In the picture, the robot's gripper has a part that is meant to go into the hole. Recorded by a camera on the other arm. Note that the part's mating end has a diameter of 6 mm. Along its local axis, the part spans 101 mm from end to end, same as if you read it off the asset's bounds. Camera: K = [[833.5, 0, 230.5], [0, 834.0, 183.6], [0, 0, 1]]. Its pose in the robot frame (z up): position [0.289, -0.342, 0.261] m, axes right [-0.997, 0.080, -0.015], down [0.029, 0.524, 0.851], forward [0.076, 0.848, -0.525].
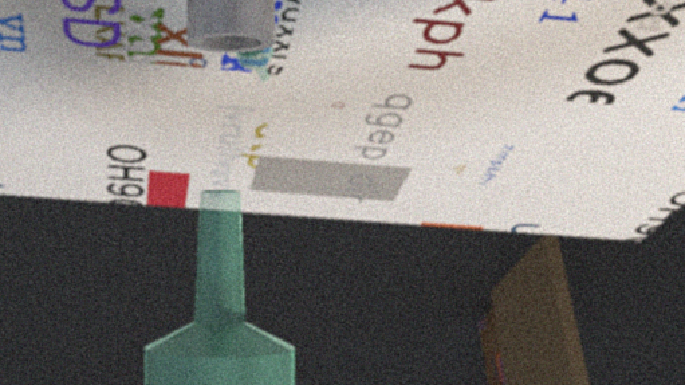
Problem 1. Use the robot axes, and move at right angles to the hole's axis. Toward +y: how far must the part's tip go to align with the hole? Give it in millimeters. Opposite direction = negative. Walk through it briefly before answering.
Move to the right ≈ 1.3 mm, along [-1.00, 0.09, -0.02]
Move away from the viewer ≈ 3.9 mm, along [0.08, 0.88, -0.48]
y: 1.3 × 0.09 + 3.9 × 0.88 = 3.5 mm
So: 3.5
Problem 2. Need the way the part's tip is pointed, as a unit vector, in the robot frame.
[-0.03, -0.47, -0.88]
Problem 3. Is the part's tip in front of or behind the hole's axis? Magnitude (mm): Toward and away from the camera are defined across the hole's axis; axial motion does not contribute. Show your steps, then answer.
Tip at [220, 191], hole at [231, 43]
Gap along the axis ≈ 19.0 mm
Pushed straight in, it lands at [220, 35]
Its miss has a component of 7.3 px toward the viewer
Scale that way ≈ 1.85 px/mm
Offset = 7.3 / 1.85 = 3.9 mm
So: in front, 3.9 mm
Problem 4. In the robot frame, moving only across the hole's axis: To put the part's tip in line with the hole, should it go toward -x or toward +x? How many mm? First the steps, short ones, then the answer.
Move to the right ≈ 1.3 mm, along [-1.00, 0.09, -0.02]
Move away from the viewer ≈ 3.9 mm, along [0.08, 0.88, -0.48]
x: 1.3 × -1.0 + 3.9 × 0.08 = -1.0 mm
So: -x, 1.0 mm
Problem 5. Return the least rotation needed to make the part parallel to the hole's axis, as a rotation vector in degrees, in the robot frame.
[-1, 0, 0]
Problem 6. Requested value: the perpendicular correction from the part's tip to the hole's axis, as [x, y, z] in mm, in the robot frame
[-1.0, 3.6, -1.9]
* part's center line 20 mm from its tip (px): [219, 359]
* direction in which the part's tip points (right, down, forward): [0.00, -1.00, 0.07]
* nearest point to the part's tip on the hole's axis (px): [231, 193]
